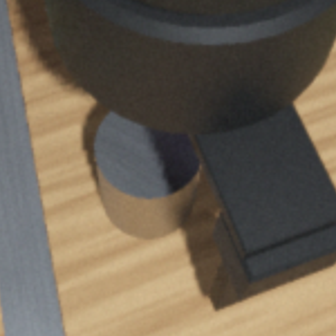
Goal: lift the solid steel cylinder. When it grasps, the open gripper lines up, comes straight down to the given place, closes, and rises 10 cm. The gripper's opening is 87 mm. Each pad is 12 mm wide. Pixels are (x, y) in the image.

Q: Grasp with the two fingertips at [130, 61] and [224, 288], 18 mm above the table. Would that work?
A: Yes.
